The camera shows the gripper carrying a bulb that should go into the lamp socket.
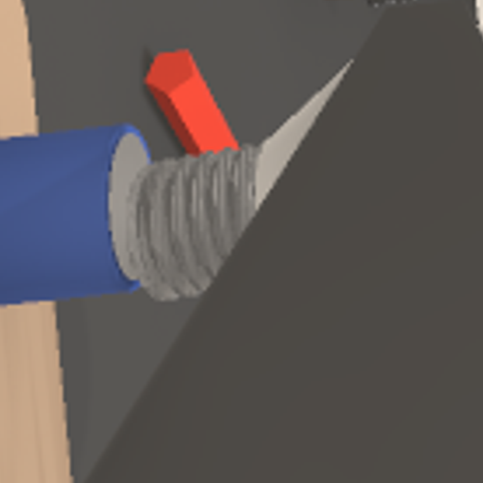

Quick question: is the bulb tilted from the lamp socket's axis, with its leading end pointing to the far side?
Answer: Yes

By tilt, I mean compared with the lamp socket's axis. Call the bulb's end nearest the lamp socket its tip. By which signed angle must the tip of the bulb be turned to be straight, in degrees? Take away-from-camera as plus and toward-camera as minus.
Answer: -9°

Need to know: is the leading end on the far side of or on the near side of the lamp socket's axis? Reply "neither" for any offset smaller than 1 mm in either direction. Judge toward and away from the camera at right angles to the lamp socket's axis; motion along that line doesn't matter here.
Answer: Near side

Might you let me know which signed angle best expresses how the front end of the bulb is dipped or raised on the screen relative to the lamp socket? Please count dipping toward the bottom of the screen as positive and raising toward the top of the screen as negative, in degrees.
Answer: +4°
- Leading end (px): (155, 231)
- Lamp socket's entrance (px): (133, 205)
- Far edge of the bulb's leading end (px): (182, 227)
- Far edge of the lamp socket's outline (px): (155, 203)
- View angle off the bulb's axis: 64°
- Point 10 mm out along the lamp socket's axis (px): (210, 197)
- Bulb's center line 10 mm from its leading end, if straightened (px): (234, 222)
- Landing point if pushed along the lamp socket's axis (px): (126, 234)
